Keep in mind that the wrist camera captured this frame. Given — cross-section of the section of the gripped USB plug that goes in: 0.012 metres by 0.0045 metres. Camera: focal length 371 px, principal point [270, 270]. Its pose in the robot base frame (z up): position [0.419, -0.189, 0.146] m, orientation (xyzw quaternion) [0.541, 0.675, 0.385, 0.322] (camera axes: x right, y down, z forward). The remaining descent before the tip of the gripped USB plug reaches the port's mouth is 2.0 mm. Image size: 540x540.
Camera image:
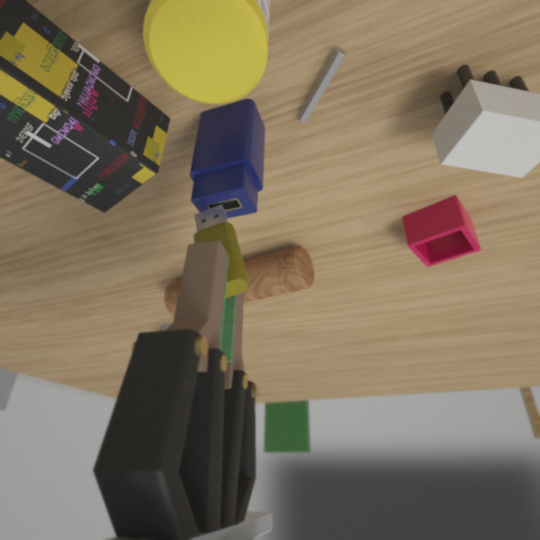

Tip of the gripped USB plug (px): [209, 212]
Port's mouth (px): [224, 206]
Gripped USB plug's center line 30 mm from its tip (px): [222, 268]
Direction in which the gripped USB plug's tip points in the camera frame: [-0.24, -0.75, 0.61]
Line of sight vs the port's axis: 51 degrees
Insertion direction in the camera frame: [0.02, -0.87, 0.50]
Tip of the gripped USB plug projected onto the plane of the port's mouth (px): [210, 209]
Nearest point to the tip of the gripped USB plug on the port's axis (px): [224, 210]
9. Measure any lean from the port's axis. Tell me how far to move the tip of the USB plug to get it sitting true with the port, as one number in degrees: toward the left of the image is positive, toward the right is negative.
-13°
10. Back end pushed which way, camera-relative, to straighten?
Away from the camera.
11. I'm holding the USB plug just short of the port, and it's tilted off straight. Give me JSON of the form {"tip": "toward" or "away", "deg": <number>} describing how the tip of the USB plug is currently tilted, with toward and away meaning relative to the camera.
{"tip": "away", "deg": 12}
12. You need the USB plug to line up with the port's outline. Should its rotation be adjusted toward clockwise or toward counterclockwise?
It should be adjusted toward counterclockwise.
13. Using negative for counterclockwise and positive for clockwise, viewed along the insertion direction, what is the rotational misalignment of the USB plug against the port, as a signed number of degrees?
+6°
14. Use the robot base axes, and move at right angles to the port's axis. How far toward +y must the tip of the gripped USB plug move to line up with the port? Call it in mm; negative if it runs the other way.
5.4
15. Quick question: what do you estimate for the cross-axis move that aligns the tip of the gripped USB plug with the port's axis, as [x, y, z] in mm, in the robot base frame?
[-3.2, 5.4, 0.0]
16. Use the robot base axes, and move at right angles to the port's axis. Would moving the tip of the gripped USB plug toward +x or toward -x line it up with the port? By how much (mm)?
-x, 3.2 mm
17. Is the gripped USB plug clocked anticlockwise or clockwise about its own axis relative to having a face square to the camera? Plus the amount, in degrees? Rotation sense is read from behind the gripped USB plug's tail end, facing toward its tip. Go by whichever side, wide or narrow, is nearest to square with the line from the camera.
Anticlockwise, 12 degrees
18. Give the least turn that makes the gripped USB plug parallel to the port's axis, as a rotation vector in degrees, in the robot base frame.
[13, 12, 0]
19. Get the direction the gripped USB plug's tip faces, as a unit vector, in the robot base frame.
[0.21, -0.22, -0.95]
